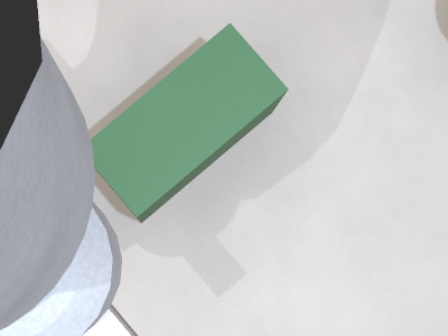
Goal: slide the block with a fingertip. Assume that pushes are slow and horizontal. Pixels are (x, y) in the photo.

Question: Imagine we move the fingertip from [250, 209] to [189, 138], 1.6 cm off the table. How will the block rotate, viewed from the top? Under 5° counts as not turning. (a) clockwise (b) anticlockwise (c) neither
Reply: c
